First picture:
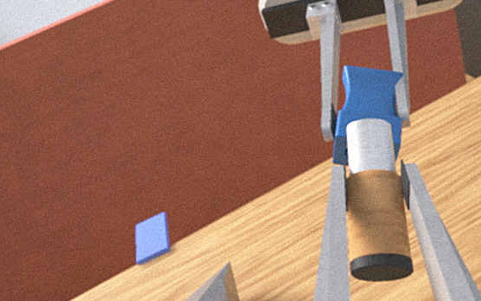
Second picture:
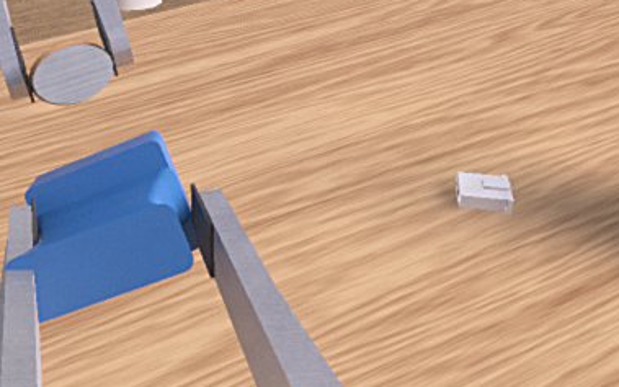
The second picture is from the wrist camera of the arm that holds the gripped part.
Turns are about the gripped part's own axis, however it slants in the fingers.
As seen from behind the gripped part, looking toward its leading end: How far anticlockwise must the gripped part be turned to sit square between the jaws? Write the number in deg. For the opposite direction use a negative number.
-18

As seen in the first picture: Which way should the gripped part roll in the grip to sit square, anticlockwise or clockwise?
anticlockwise

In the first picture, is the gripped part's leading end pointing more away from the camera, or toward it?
toward
